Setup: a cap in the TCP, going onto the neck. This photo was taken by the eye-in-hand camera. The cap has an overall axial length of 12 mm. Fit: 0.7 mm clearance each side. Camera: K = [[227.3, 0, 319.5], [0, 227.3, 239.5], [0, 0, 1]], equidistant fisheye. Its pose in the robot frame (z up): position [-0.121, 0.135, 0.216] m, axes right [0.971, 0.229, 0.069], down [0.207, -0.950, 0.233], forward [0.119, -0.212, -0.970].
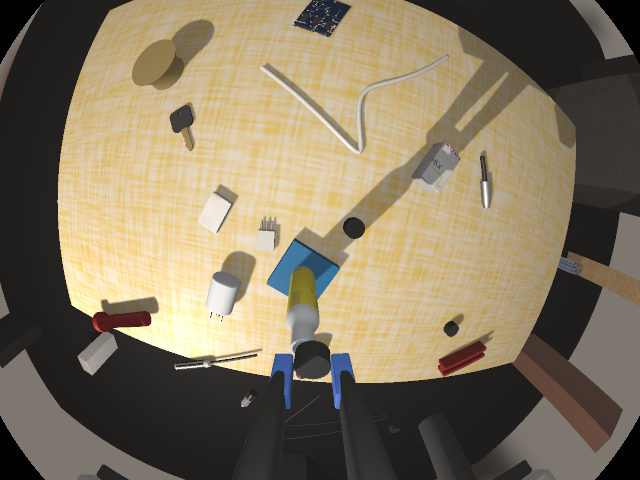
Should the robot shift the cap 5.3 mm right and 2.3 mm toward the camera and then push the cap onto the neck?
Not yet. That move goes the wrong way. Swing the cap's back end 4 degrees right, pivoting on its leading end. Shift the cap 5.3 mm left and 2.3 mm toward the camera. Then guide it straight on.

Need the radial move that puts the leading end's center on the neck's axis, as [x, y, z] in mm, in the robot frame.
[-5.7, 1.1, 0.0]

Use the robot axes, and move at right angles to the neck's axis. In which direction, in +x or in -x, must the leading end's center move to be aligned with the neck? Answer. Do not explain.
-x

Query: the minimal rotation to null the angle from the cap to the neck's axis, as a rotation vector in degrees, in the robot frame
[-3, 4, 0]

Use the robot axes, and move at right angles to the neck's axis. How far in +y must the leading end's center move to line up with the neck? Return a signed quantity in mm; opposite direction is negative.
1.1

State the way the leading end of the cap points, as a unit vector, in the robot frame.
[0.06, 0.05, -1.00]
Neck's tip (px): [303, 349]
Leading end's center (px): [312, 352]
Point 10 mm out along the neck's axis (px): [303, 361]
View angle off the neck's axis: 41 degrees
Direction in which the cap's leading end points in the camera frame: [0.00, -0.26, 0.96]
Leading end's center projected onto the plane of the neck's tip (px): [312, 351]
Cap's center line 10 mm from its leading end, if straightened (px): [313, 365]
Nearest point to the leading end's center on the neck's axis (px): [303, 350]
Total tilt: 5 degrees
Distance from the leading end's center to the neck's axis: 5.8 mm
